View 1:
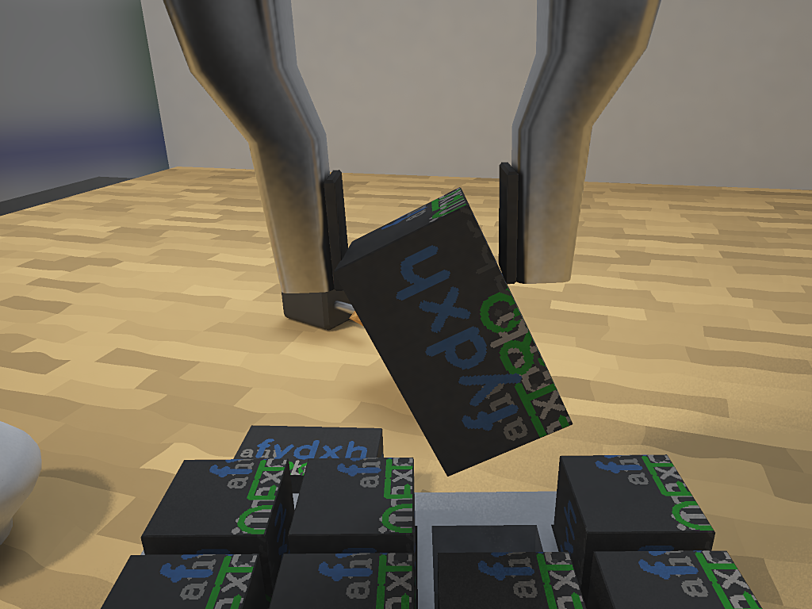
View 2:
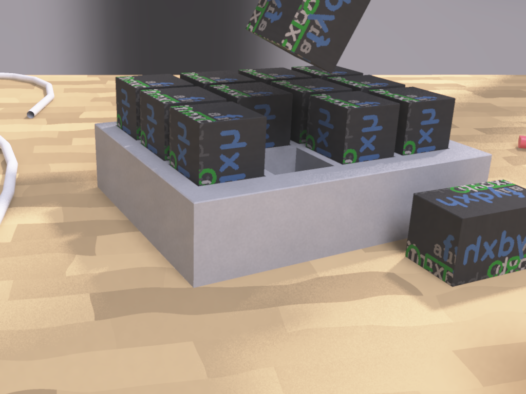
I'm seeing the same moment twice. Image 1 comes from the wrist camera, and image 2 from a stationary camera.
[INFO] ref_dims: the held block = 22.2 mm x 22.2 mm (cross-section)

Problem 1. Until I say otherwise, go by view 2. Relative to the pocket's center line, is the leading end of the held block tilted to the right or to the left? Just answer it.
Left
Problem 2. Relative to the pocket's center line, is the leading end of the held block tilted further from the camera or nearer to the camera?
Nearer
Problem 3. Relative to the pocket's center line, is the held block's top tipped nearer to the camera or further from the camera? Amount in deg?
10° further
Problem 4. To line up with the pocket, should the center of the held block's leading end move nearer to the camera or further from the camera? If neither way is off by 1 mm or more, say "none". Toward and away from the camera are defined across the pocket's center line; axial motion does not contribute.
none
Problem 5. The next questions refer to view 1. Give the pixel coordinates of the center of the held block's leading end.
x=501, y=419
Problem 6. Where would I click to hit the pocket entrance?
x=489, y=566
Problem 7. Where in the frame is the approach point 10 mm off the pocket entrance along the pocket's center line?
x=491, y=527
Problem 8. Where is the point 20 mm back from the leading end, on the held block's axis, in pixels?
x=453, y=324
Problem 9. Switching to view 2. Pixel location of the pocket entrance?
x=286, y=160
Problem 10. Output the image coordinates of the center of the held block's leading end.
x=288, y=51
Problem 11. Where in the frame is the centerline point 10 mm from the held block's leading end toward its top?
x=302, y=22
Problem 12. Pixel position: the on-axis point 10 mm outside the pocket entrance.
x=288, y=131
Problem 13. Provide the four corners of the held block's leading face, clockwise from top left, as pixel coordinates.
x=245, y=29, x=279, y=45, x=331, y=74, x=295, y=56
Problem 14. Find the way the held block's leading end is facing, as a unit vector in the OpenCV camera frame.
[-0.46, 0.87, 0.18]
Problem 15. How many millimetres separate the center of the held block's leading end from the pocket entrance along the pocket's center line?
36.0 mm
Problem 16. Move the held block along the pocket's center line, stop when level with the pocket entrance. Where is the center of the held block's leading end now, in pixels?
x=282, y=159
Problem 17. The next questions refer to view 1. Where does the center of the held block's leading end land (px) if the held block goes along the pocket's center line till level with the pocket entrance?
x=495, y=570
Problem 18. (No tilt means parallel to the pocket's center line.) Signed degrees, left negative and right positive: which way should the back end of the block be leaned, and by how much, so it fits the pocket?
+26°
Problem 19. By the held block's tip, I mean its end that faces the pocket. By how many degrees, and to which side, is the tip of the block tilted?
26° to the right
